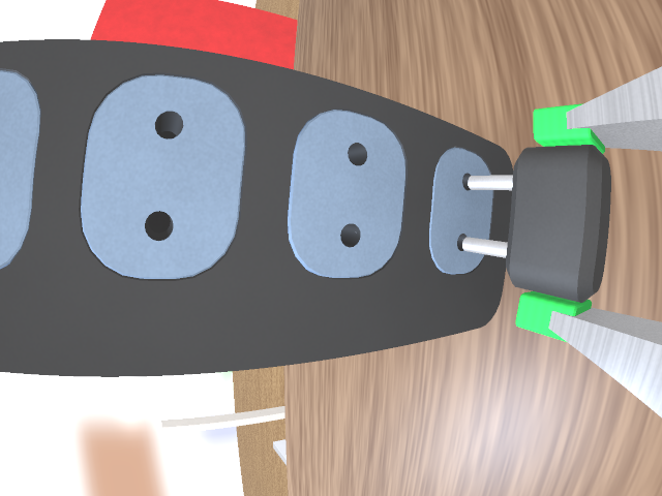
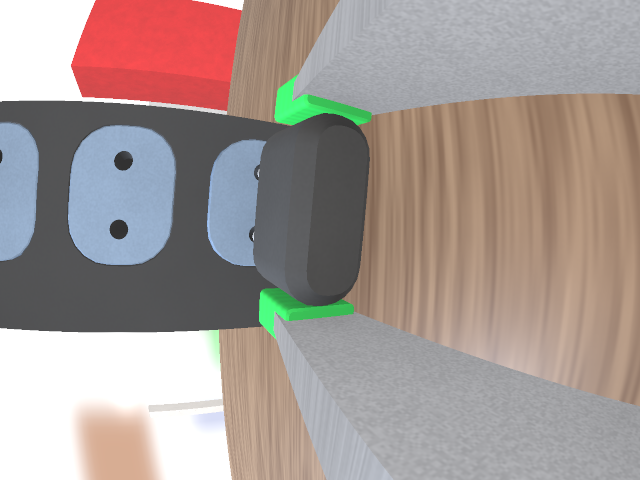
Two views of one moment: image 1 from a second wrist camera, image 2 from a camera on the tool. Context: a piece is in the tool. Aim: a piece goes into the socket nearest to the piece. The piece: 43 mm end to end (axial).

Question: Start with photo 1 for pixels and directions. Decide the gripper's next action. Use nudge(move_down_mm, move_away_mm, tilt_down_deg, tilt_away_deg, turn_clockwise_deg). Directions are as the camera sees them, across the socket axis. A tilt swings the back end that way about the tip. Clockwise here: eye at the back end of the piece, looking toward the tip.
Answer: nudge(-0.3, -0.1, 0, 0, 0)
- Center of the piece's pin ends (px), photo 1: x=468, y=213
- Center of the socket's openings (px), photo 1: x=465, y=212
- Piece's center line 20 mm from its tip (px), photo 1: x=525, y=217
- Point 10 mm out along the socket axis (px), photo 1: x=491, y=213
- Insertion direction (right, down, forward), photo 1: [-0.49, -0.13, 0.86]
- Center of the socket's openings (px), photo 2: x=259, y=203
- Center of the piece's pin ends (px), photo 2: x=261, y=204
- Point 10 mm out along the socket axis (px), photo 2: x=271, y=204
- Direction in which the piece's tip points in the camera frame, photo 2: [-0.49, -0.13, 0.86]
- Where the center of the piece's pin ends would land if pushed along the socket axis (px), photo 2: x=259, y=204
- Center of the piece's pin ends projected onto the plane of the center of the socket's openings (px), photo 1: x=465, y=213
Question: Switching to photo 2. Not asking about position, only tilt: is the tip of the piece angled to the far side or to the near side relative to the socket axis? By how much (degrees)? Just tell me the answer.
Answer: 0 deg
